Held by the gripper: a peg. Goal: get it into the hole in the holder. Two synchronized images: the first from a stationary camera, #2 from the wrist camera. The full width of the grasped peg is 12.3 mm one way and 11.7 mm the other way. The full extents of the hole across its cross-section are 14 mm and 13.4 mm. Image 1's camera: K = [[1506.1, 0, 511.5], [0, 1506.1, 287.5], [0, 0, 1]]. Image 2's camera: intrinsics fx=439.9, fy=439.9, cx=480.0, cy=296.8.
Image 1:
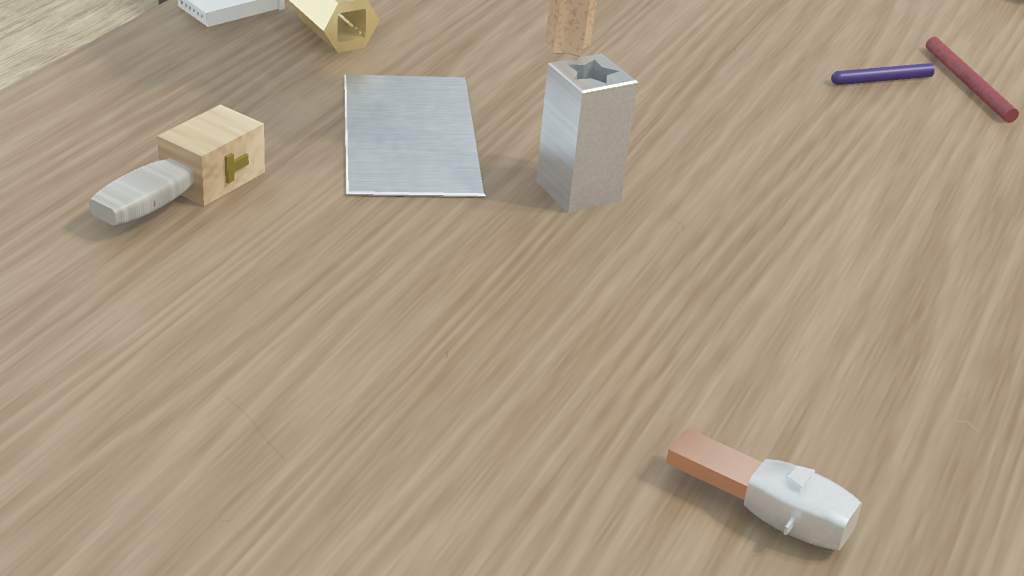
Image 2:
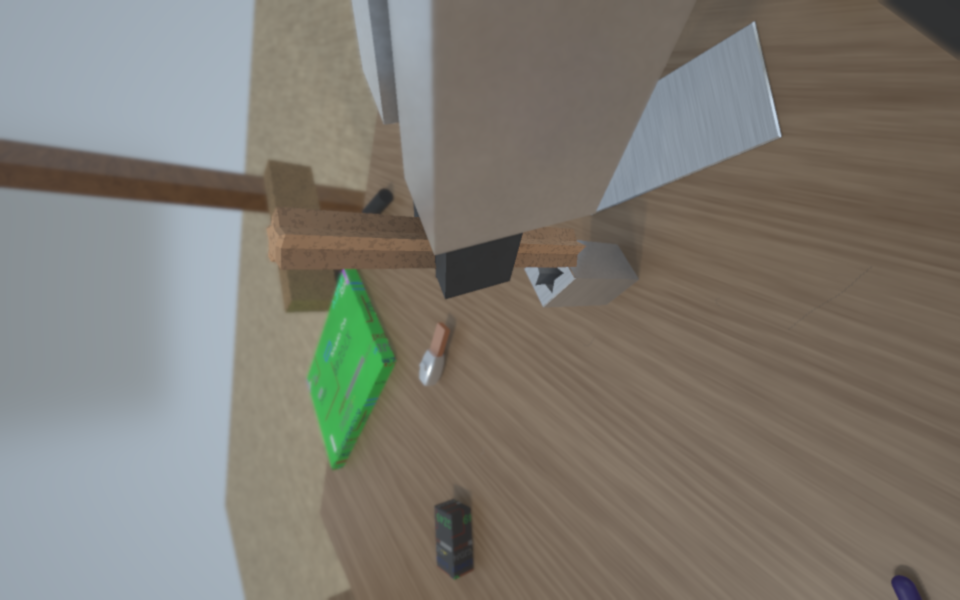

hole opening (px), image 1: [592, 71]
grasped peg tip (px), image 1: [567, 49]
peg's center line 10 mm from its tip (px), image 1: [572, 14]
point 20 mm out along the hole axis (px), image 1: [601, 0]
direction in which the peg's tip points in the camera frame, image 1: [-0.11, 0.82, 0.56]
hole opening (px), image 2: [547, 273]
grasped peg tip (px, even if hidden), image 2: [571, 248]
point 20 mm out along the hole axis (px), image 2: [504, 271]
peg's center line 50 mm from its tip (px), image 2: [443, 244]
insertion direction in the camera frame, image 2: [0.79, -0.01, 0.62]
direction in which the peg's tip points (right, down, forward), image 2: [0.78, -0.05, 0.63]
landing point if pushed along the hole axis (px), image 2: [572, 248]
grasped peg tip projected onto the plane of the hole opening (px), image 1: [566, 50]

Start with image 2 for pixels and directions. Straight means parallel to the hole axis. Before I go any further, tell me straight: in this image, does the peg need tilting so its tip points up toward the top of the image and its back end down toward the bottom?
No

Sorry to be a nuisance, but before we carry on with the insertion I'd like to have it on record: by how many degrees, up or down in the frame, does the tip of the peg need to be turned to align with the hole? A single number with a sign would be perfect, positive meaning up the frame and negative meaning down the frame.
-2°

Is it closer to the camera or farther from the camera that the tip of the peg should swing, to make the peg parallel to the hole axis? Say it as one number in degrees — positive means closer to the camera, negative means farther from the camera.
1

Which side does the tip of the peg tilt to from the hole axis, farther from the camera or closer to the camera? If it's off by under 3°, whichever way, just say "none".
none

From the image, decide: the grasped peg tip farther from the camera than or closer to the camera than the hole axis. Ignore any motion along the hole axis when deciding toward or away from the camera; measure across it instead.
closer

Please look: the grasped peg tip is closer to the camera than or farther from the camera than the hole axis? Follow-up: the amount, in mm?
closer, 10.1 mm

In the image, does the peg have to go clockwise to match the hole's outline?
Yes.

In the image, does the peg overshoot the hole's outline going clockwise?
No.

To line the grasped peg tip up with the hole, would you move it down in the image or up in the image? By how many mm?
down, 8.5 mm

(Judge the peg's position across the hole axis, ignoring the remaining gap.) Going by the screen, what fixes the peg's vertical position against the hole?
Bring it lower

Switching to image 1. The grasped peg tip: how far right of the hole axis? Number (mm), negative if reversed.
-7.4

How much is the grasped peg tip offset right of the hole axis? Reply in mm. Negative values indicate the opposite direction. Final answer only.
-7.4
